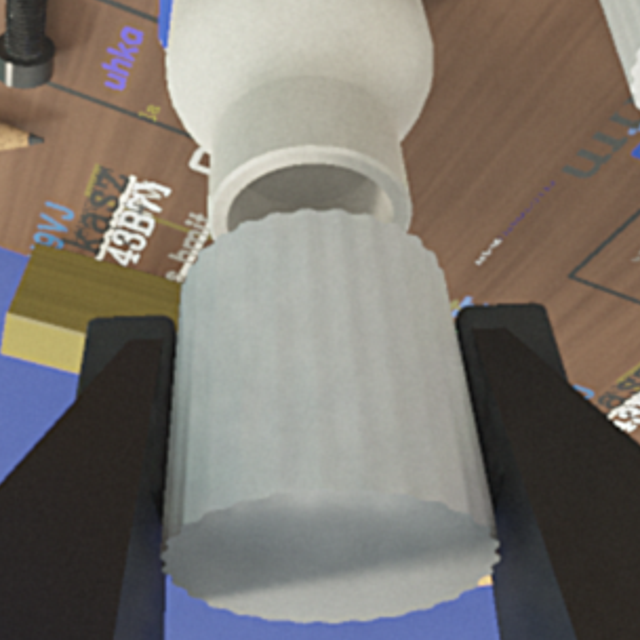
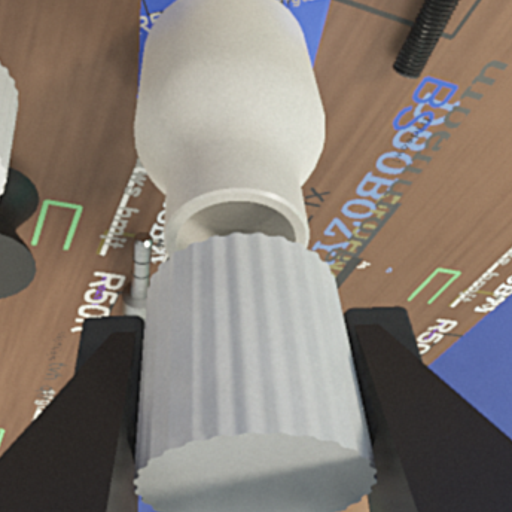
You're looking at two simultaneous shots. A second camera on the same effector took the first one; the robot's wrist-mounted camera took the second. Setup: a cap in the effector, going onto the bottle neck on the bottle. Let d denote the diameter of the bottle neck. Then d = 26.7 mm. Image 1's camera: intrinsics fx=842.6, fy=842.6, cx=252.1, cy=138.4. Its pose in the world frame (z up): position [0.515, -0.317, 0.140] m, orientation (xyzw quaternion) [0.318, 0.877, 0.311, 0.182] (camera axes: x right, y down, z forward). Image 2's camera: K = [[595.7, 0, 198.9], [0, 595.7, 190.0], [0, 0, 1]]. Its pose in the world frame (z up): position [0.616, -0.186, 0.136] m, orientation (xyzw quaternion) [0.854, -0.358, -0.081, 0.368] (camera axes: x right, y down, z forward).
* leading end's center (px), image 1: (312, 297)
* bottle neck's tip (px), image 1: (309, 222)
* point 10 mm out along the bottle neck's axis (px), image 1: (313, 284)
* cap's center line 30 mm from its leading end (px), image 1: (328, 556)
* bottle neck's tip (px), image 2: (236, 243)
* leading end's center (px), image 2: (241, 296)
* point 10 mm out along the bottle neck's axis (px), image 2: (238, 287)
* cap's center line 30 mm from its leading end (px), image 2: (254, 481)
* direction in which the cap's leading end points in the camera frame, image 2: [-0.01, -0.68, 0.73]
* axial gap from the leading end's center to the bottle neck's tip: 12.0 mm
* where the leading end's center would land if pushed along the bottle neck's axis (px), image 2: (237, 243)
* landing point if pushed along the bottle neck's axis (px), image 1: (307, 222)

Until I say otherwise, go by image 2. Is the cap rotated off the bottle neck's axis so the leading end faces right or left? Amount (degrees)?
0°

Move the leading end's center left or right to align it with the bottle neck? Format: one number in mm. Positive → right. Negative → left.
-0.3
